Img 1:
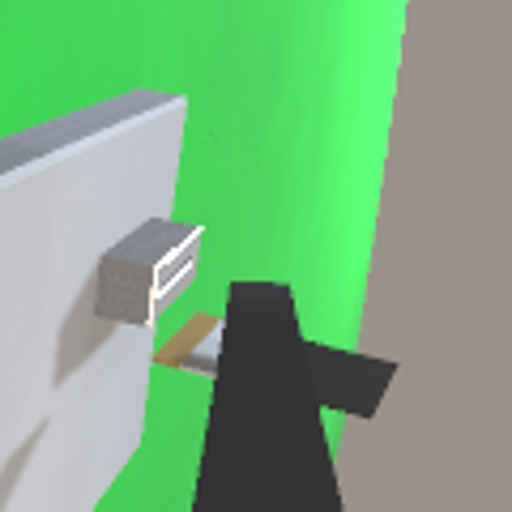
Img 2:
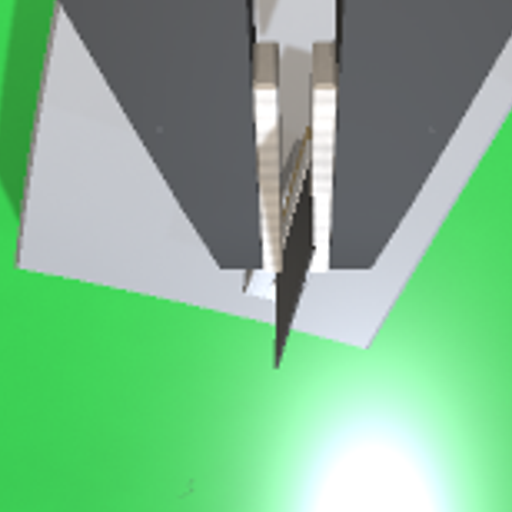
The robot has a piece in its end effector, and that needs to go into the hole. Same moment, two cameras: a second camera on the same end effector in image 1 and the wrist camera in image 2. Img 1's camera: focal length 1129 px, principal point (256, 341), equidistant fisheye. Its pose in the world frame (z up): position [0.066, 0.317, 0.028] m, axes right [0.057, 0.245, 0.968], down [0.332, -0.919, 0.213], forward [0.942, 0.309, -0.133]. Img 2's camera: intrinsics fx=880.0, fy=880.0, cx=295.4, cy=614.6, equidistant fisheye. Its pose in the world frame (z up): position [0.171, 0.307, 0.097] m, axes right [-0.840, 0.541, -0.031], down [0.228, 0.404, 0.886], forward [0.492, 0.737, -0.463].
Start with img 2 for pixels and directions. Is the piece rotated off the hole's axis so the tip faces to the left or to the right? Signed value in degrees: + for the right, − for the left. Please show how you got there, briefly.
Tip at (293, 181)
30 mm back along its center line: (293, 312)
If it were straight, that would be at (284, 331)
The difference has a component of 7.6 px to the right
At about 9.11 px/mm, that's 7.6 / 9.11 = 0.8 mm
Its tail end leans asin(0.8 / 30) = 2° that way, so its tip points to the left
So: -2
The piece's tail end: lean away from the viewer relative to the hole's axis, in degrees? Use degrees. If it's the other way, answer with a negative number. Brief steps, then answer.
If it were straight, the piece would be seen about 34° from end-on
It's seen about 29° from end-on
Its tail end leans 34 - 29 = 5° toward the viewer, so its tip points away from the viewer
So: -5
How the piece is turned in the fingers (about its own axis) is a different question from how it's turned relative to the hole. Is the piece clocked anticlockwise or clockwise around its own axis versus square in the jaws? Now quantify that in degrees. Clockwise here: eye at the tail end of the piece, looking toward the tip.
Clockwise, 14°
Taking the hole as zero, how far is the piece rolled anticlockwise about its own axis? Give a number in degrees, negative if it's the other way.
5
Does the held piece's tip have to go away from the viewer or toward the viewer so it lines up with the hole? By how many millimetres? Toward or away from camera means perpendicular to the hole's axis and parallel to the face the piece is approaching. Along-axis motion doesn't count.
Away, 13.8 mm
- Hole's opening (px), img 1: (178, 274)
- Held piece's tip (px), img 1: (175, 335)
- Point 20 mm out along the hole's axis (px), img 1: (309, 302)
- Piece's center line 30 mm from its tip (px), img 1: (385, 390)
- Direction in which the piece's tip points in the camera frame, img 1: [-0.94, -0.24, 0.22]
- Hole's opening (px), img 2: (295, 242)
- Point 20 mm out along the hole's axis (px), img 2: (290, 334)
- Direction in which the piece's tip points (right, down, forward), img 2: [0.00, -0.84, 0.54]
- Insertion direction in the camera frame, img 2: [0.03, -0.89, 0.46]
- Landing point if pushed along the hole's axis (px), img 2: (294, 166)
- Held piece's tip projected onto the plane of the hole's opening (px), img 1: (149, 329)
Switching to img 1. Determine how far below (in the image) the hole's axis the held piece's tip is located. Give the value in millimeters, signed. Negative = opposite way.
8.6
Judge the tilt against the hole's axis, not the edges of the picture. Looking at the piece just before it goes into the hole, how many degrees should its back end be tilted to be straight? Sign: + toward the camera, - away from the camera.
-5°
